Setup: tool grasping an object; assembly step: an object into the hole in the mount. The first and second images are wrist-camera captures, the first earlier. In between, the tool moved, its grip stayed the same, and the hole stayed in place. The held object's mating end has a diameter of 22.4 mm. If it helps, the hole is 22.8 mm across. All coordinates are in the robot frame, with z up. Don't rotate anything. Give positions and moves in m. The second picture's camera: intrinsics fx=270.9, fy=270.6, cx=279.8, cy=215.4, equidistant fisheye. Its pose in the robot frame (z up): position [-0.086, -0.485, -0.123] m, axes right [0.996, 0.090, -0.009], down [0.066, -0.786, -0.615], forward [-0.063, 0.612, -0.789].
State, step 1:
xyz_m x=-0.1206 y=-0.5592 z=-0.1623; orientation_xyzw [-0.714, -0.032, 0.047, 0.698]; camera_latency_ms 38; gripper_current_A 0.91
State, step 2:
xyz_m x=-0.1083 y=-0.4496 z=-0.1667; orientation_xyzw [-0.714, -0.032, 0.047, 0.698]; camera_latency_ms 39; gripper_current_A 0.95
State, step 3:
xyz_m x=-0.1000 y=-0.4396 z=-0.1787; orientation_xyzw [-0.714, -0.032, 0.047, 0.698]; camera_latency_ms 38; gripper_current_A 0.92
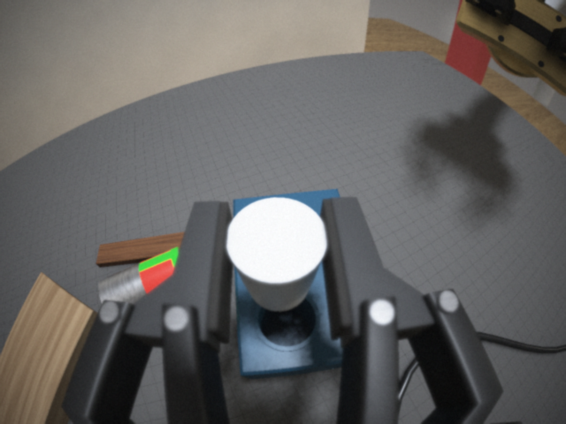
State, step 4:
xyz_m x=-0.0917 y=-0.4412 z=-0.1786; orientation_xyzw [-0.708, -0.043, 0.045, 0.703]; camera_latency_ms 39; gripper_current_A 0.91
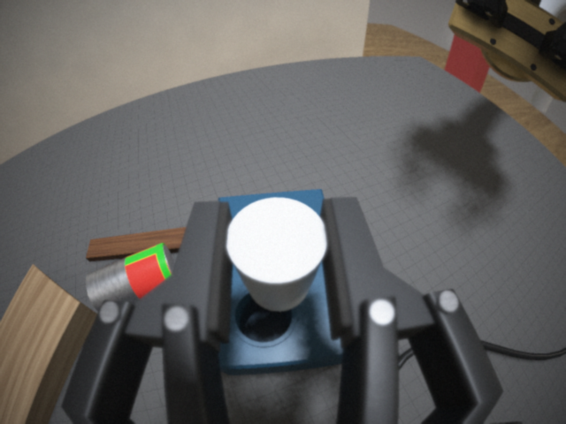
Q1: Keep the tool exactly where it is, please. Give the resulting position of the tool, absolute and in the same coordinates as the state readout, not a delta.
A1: x=-0.0917 y=-0.4412 z=-0.1786

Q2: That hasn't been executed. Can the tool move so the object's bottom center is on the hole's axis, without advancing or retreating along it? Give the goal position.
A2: x=-0.0977 y=-0.4457 z=-0.1786

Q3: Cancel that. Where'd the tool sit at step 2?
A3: x=-0.1083 y=-0.4496 z=-0.1667
